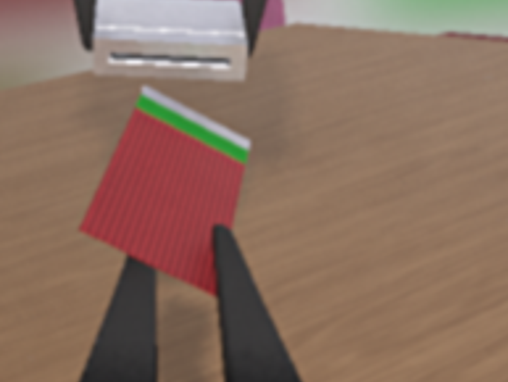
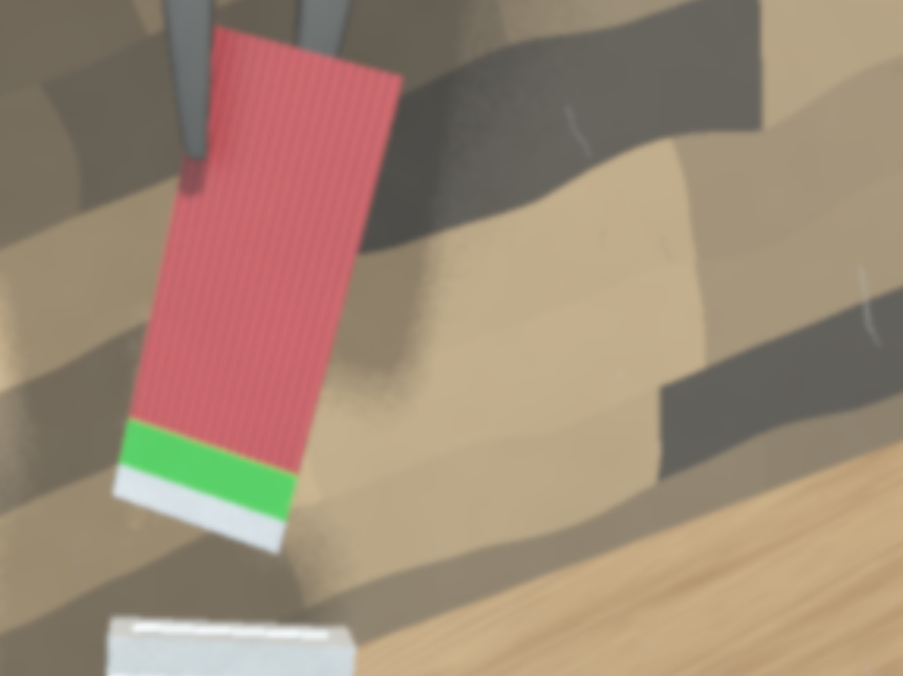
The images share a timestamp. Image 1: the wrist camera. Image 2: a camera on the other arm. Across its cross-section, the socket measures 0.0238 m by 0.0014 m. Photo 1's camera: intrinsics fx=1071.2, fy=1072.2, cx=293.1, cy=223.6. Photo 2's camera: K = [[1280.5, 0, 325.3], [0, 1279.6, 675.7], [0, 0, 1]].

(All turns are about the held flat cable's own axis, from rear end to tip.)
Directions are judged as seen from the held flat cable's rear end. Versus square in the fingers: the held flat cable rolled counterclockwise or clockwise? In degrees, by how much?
clockwise, 23.7°
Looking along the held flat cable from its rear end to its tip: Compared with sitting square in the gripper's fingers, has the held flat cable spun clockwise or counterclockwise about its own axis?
clockwise
